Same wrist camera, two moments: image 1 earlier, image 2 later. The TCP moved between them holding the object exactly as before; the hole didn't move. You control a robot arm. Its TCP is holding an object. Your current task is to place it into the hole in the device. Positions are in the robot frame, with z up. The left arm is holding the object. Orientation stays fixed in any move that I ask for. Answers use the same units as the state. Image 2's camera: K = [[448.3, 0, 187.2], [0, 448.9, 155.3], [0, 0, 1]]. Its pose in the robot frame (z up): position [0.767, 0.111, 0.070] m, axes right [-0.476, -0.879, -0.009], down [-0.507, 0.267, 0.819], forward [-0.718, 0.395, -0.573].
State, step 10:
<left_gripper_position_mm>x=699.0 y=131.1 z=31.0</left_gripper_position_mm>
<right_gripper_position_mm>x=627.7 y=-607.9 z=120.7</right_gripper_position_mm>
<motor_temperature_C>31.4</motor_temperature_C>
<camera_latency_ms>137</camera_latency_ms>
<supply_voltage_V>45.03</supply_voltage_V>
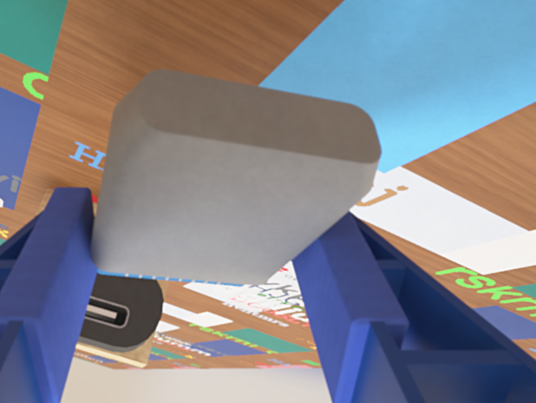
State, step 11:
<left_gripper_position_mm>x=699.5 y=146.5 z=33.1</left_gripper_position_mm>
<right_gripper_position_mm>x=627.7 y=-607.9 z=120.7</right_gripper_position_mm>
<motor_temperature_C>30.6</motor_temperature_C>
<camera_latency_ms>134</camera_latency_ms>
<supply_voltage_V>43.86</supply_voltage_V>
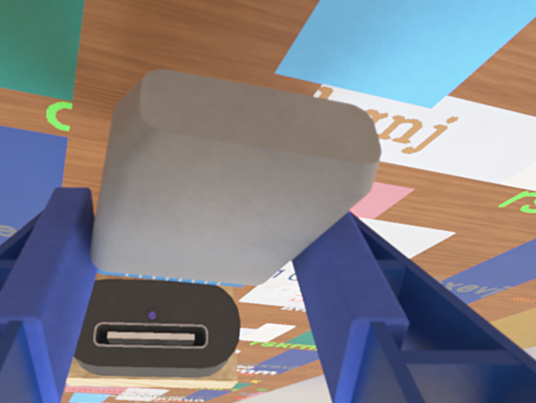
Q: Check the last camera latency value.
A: 134 ms
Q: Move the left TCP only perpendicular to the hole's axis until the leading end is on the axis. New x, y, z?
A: x=702.0 y=150.5 z=35.1
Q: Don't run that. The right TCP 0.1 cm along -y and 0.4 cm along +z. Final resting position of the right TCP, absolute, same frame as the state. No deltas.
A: x=627.7 y=-608.9 z=124.7
